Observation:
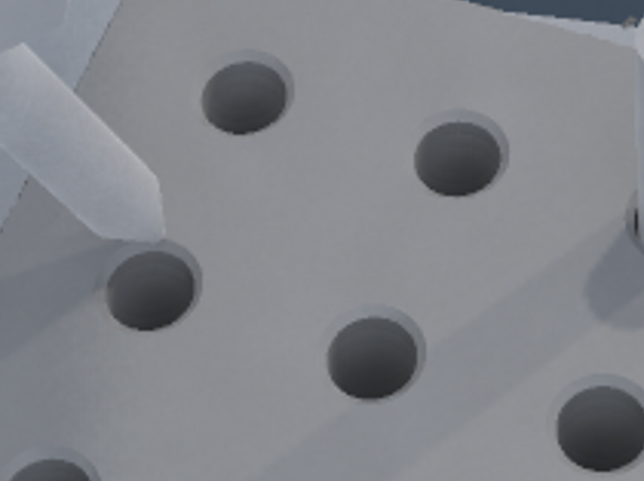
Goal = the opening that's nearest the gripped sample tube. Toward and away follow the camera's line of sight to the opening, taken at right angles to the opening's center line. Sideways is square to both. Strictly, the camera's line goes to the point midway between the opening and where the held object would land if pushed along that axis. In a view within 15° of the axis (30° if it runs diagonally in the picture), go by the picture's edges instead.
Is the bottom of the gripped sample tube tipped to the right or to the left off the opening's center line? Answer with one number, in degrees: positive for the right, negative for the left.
+15.5
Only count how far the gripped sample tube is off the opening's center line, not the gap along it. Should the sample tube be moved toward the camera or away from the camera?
toward the camera
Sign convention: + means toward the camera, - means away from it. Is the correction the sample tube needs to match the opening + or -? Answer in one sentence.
The correction is +.
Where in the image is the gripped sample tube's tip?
[156, 233]
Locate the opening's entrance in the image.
[148, 286]
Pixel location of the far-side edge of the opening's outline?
[134, 250]
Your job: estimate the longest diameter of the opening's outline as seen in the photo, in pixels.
91
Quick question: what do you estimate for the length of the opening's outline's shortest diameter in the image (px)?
77
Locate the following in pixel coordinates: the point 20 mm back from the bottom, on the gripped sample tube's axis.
[78, 159]
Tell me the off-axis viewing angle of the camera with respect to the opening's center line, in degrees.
29.7
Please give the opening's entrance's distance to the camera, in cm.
30.2 cm
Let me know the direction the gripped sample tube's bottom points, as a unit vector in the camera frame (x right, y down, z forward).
[0.31, 0.47, 0.83]
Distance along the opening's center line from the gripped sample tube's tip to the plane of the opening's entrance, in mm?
0.5 mm
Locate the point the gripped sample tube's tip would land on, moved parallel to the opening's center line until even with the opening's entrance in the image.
[156, 235]
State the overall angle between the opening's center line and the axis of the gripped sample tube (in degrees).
16.5
